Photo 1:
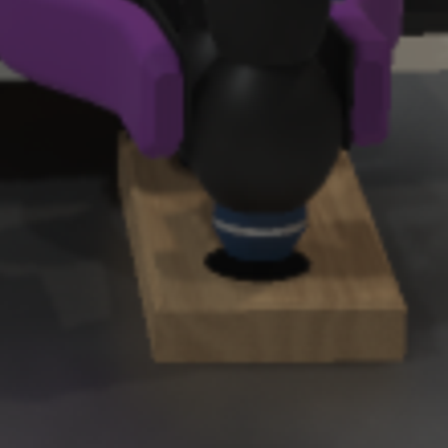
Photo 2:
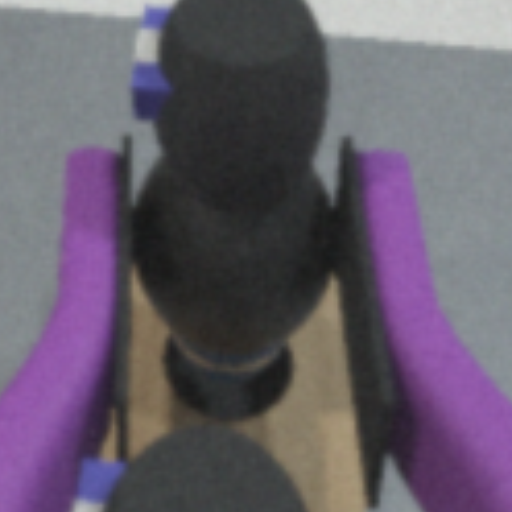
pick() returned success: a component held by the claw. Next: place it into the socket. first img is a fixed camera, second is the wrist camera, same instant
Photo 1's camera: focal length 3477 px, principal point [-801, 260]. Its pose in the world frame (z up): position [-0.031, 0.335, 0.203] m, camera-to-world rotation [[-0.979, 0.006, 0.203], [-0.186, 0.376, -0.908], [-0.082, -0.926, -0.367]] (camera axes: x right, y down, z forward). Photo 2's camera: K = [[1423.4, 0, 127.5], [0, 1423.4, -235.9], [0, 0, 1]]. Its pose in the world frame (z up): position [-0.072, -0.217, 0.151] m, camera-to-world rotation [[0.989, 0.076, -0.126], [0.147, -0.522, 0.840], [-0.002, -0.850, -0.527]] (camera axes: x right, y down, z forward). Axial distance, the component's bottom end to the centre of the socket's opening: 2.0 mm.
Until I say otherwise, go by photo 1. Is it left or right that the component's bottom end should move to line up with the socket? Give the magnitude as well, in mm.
left, 0.1 mm
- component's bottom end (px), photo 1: [258, 250]
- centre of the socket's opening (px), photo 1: [257, 262]
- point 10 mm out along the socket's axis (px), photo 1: [259, 194]
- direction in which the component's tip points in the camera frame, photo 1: [0.07, 0.93, 0.35]
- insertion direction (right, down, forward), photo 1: [0.08, 0.93, 0.37]
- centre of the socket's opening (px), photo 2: [228, 360]
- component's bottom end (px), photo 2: [228, 345]
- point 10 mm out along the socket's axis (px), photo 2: [231, 299]
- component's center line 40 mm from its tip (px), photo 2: [240, 71]
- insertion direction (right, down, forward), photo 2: [0.00, 0.85, 0.53]
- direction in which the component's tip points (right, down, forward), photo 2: [0.01, 0.84, 0.54]
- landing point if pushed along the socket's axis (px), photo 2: [227, 357]
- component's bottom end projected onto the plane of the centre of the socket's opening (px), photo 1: [257, 263]
